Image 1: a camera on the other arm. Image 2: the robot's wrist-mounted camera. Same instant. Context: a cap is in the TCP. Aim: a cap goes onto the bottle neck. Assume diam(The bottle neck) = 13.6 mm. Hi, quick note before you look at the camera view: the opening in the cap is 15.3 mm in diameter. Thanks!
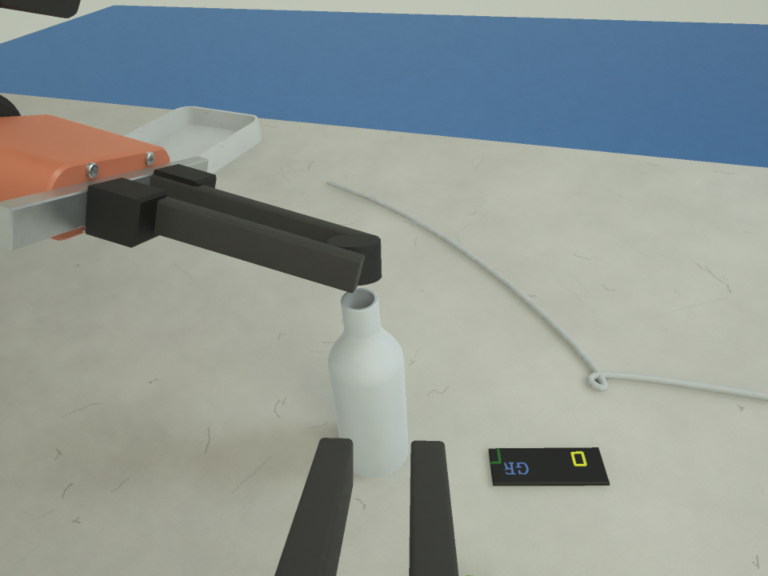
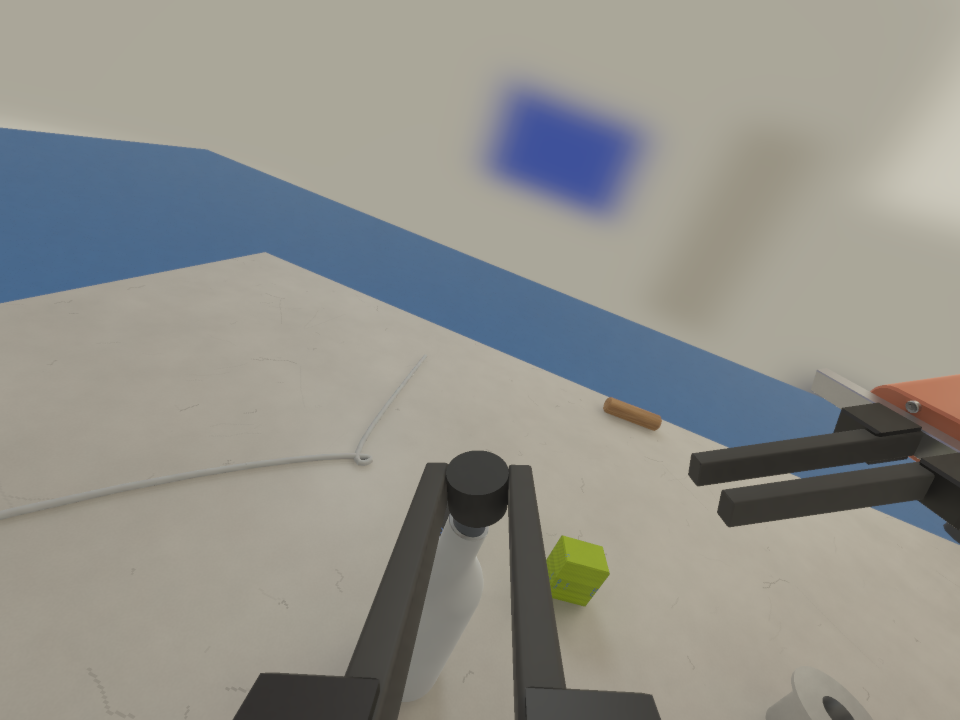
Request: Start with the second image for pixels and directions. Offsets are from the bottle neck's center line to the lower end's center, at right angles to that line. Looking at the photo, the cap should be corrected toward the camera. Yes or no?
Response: No
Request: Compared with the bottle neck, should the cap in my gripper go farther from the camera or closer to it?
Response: It should go farther from the camera.
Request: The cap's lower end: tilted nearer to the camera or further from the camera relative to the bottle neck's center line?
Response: further
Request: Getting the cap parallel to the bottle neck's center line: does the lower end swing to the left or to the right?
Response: left
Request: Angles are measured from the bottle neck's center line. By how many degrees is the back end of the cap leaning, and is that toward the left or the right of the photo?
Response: 18°, toward the left.
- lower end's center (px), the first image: [355, 277]
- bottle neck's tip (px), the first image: [359, 299]
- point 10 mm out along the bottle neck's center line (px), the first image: [356, 276]
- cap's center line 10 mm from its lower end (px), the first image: [354, 249]
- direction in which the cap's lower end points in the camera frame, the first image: [0.02, 0.95, 0.32]
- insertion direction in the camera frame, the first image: [0.06, 0.79, 0.61]
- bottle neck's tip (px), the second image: [469, 522]
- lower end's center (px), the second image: [477, 503]
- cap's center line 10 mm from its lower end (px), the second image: [477, 479]
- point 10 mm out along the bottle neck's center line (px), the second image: [479, 500]
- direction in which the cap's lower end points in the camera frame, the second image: [0.01, 0.88, 0.47]
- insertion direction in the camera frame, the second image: [-0.32, 0.84, 0.44]
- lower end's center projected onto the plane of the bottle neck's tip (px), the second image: [468, 523]
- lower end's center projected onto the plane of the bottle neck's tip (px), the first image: [357, 298]
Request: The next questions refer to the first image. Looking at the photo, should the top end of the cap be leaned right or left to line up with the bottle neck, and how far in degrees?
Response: Left, 4°
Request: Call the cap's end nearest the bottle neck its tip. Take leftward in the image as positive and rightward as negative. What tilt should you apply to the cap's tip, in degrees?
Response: -4°
